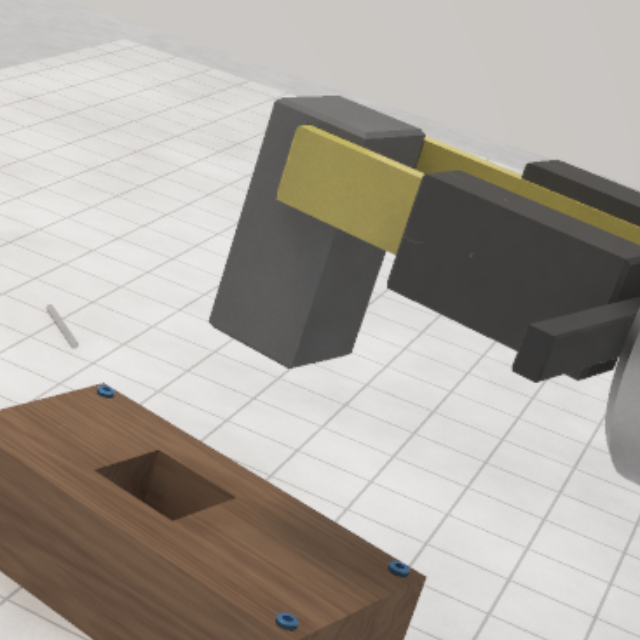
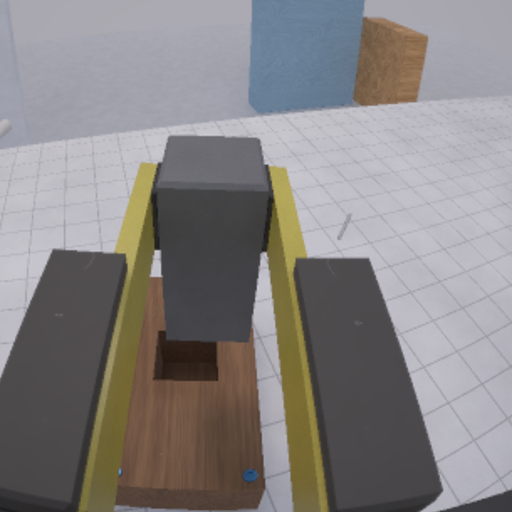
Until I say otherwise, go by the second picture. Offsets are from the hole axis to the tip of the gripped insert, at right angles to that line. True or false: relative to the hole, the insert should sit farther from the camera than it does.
True

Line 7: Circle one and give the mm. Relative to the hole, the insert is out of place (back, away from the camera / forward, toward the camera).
Forward, toward the camera, 15.2 mm

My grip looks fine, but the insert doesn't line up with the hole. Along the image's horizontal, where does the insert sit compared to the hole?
To the right of it.
